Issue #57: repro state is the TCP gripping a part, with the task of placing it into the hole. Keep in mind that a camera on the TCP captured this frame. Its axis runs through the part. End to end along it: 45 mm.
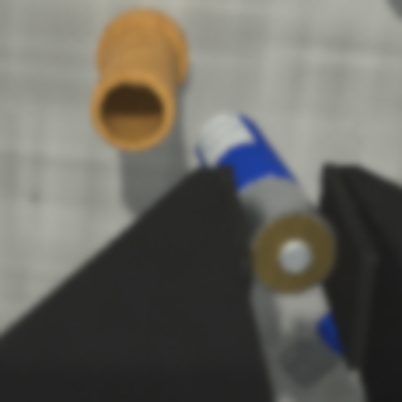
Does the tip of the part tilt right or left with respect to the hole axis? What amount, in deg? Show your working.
Tip at (229, 145)
30 mm back along its center line: (268, 211)
If it were straight, that would be at (236, 235)
The difference has a component of 30.4 px right
At about 7.92 px/mm, that's 30.4 / 7.92 = 3.8 mm
Its rear end leans asin(3.8 / 30) = 7° that way, so its tip points left
Answer: 7 degrees left
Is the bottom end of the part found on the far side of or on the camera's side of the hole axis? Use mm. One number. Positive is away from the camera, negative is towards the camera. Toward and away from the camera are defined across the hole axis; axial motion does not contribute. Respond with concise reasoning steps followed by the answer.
Tip at (229, 145), hole at (132, 112)
Gap along the axis ≈ 11.8 mm
Pushed straight in, it lands at (227, 118)
Its miss has a component of 1.1 px away from the camera
Scale that way ≈ 5.61 px/mm
Offset = 1.1 / 5.61 = 0.2 mm
Answer: 0.2
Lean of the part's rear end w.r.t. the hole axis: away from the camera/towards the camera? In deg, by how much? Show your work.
Tip at (229, 145)
30 mm back along its center line: (268, 211)
If it were straight, that would be at (236, 235)
The difference has a component of 23.7 px towards the camera
At about 7.08 px/mm, that's 23.7 / 7.08 = 3.3 mm
Its rear end leans asin(3.3 / 30) = 6° that way, so its tip points away from the camera
Answer: 6 degrees towards
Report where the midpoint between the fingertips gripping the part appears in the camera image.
(274, 214)
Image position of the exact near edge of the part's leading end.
(230, 114)
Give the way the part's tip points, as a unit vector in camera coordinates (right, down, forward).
[-0.08, -0.19, 0.98]
